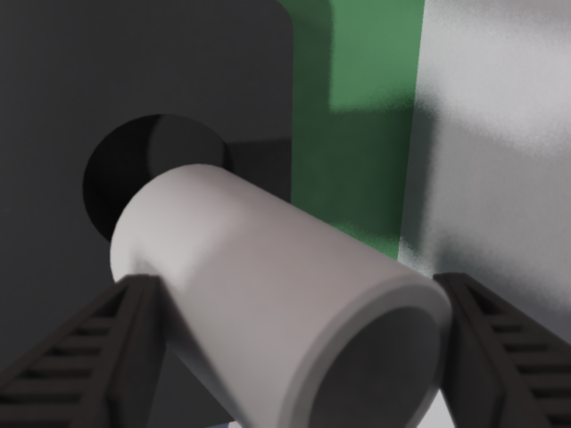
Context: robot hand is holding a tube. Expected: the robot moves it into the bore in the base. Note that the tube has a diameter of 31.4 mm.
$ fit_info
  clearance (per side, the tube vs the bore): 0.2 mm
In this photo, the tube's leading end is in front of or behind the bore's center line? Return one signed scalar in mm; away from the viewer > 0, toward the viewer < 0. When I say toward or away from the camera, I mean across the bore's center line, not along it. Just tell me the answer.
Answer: 7.1
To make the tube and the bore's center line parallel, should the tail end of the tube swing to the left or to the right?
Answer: Left
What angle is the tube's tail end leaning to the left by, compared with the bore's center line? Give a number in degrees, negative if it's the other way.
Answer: -19
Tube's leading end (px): (189, 242)
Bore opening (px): (164, 190)
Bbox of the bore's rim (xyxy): [82, 114, 239, 258]
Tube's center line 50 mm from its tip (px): (372, 384)
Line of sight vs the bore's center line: 22°
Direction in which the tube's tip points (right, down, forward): [-0.60, -0.33, 0.73]
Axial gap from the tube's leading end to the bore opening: 11.7 mm
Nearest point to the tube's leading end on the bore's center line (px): (171, 212)
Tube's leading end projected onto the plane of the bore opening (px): (181, 217)
